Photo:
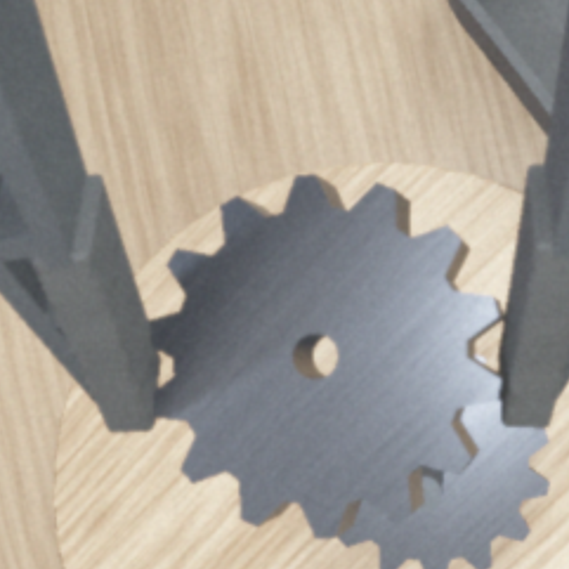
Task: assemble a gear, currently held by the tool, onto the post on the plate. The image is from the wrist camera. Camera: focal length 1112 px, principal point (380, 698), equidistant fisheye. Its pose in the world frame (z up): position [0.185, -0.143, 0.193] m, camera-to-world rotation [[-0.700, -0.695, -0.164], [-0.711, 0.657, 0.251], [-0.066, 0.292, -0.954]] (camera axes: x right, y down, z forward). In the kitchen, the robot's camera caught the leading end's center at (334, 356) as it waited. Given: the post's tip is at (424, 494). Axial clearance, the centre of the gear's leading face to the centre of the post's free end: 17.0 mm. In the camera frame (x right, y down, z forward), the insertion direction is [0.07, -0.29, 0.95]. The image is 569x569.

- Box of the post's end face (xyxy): [407, 477, 441, 511]
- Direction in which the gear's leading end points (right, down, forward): [0.19, -0.30, 0.94]
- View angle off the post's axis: 7°
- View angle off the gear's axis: 13°
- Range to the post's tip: 17.3 cm
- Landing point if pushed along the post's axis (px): (346, 357)
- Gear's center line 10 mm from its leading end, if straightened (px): (326, 355)
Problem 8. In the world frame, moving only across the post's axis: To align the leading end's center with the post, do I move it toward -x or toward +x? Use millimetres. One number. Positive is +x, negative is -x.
-23.6
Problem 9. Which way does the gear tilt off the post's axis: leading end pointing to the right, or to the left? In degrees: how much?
Right, 7°
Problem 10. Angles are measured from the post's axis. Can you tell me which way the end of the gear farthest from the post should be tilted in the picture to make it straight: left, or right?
Right
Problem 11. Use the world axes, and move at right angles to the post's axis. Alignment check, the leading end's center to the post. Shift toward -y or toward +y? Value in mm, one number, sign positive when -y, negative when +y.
-6.4
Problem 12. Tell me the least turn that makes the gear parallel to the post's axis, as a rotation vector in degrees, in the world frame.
[5, -4, 0]
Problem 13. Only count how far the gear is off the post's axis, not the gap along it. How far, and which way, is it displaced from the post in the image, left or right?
12.0 mm left
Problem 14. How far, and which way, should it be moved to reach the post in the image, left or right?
12.0 mm right
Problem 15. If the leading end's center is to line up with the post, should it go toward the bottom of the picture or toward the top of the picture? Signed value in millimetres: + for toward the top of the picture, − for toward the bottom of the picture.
-21.3
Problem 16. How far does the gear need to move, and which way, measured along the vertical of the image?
21.3 mm toward the bottom
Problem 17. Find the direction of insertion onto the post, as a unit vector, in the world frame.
[0.00, 0.00, -1.00]
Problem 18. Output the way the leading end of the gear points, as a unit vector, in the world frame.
[-0.07, -0.09, -0.99]
